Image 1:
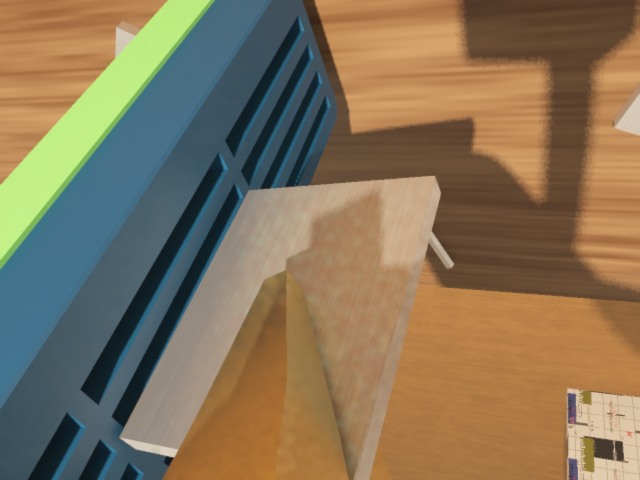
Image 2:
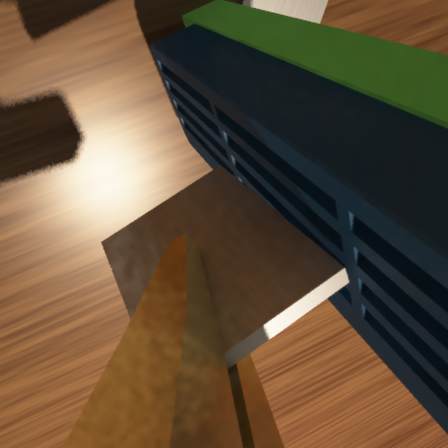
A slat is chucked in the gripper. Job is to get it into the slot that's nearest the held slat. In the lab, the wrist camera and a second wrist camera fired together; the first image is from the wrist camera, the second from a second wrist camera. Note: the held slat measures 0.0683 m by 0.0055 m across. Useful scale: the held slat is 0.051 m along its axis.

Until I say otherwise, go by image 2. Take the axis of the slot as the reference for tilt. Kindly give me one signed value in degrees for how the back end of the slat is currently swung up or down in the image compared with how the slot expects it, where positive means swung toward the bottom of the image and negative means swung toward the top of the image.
+5.5°
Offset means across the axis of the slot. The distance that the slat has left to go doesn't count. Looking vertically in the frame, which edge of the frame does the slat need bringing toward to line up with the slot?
The top edge
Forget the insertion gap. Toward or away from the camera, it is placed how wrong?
Too much toward the camera
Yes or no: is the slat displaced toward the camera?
Yes
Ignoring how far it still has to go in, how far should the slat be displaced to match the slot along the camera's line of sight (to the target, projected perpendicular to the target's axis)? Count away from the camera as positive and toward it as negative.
+3 mm
